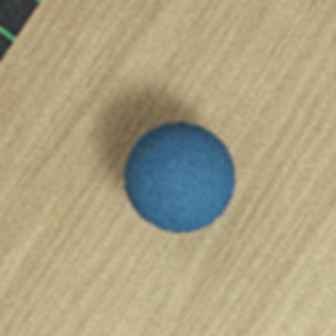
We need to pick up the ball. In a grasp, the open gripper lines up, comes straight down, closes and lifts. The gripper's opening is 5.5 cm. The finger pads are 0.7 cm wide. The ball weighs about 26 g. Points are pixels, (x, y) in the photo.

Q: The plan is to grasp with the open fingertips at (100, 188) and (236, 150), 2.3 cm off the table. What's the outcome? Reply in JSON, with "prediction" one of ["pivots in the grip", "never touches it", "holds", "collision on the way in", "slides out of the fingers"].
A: {"prediction": "holds"}
